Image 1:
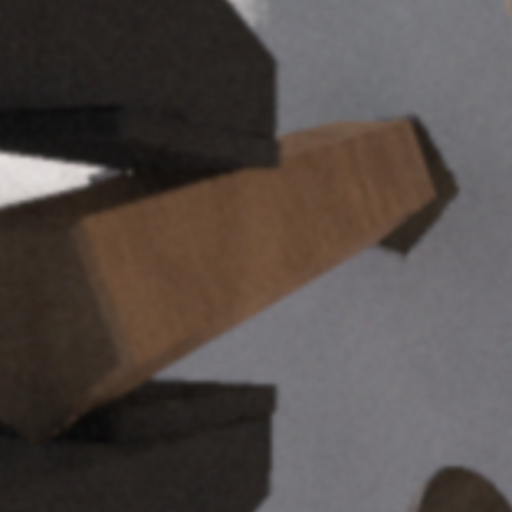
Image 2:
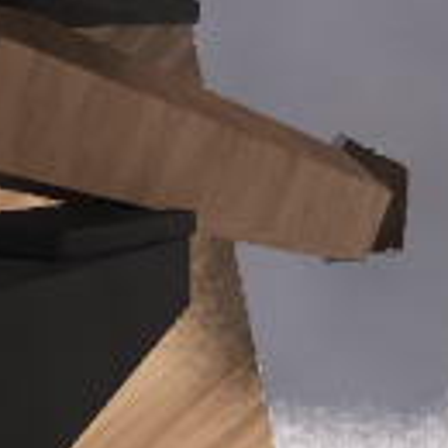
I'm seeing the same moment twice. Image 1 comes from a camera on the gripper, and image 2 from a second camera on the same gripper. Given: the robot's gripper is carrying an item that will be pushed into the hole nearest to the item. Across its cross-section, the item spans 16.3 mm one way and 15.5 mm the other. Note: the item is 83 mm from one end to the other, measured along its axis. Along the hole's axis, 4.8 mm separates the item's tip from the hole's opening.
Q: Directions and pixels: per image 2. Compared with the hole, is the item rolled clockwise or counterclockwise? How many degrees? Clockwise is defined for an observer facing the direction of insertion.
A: 13 degrees clockwise

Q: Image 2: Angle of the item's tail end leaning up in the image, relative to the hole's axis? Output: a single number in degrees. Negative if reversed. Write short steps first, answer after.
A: Leading end at [340, 209]
50 mm back along its center line: [147, 146]
If it were straight, that would be at [160, 242]
The difference has a component of 97.0 px up in the image
At about 9.64 px/mm, that's 97.0 / 9.64 = 10.1 mm
Its tail end leans asin(10.1 / 50) = 12° that way, so its leading end points down in the image
Final answer: 12

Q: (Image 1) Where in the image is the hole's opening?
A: [386, 184]

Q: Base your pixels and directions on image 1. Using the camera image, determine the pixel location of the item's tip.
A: [374, 175]

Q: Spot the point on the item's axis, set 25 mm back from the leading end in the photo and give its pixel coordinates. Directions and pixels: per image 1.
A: [310, 202]

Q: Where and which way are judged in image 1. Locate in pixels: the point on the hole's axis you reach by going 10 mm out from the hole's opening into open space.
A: [360, 178]

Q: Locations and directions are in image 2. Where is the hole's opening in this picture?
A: [352, 201]

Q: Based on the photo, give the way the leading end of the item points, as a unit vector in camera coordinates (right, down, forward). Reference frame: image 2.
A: [0.45, 0.22, 0.86]

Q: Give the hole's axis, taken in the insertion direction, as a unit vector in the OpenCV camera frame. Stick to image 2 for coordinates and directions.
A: [0.42, 0.02, 0.91]

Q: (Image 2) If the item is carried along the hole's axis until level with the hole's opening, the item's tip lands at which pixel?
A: [352, 207]

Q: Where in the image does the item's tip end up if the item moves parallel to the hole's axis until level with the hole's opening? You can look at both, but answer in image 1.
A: [386, 178]
